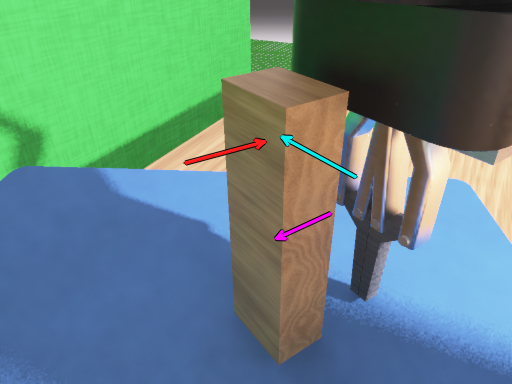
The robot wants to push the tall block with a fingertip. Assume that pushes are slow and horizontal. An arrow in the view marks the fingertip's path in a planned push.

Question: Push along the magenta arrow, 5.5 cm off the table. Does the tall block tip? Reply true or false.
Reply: true
